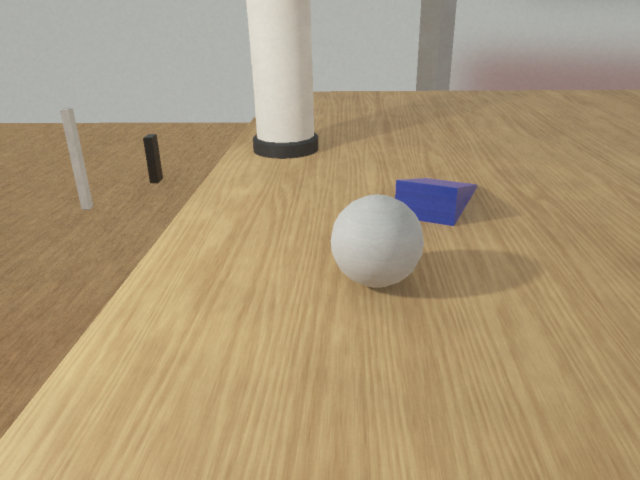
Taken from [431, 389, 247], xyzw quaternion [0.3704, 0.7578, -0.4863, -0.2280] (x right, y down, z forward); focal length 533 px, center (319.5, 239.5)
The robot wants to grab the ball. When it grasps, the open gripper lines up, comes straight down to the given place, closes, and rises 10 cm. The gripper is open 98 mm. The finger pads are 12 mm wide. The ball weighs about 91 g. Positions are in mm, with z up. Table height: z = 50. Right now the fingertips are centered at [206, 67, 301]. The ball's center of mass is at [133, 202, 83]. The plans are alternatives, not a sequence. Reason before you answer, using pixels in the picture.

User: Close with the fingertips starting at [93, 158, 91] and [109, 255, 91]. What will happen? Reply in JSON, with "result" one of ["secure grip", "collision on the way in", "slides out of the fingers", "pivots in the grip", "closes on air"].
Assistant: Open fingertips: [358, 201] and [460, 238]
Their height above the table: 41 mm
Way in: clear.
The fingers overlap it by 12 mm from their tips.
They meet a corner or a slope.
That's too steep for friction to hold.
Answer: {"result": "slides out of the fingers"}

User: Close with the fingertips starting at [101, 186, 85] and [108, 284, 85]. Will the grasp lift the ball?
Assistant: Open fingertips: [382, 219] and [501, 256]
Their height above the table: 35 mm
Way in: a finger hits the ball at [377, 213].
Answer: No.

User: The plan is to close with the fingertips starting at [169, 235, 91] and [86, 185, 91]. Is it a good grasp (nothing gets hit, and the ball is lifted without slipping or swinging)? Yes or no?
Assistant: Open fingertips: [390, 262] and [391, 206]
Their height above the table: 41 mm
Way in: clear.
The fingers overlap it by 25 mm from their tips.
Width at the pads: 62 mm
Once gripped, the pads press on it about 15° from head-on.
Weight: about 91 g
Center of mass: [376, 241], 10 mm horizontally from the middle of where it's gripped
The pads can hold that.
Answer: Yes
